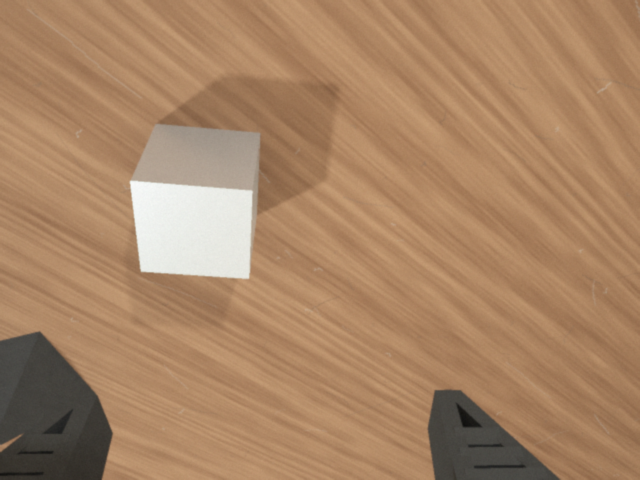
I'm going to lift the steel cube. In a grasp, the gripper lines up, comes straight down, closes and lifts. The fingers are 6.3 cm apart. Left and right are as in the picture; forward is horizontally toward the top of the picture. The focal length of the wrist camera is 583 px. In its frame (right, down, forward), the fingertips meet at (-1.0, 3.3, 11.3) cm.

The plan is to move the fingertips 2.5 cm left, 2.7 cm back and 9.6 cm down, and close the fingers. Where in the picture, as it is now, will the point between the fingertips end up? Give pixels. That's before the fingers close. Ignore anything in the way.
(217, 225)

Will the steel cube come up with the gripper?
Yes
